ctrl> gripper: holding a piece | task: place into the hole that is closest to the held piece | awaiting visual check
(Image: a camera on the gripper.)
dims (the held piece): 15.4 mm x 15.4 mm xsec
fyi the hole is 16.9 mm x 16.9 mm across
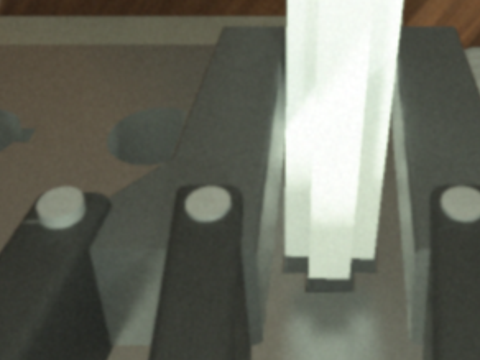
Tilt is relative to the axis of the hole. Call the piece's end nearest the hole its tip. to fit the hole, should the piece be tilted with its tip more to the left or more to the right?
right
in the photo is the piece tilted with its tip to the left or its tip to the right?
left
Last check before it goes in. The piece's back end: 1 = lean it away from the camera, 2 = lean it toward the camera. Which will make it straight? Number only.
1
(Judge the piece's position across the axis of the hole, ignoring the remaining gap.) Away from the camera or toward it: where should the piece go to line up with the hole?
Away from it
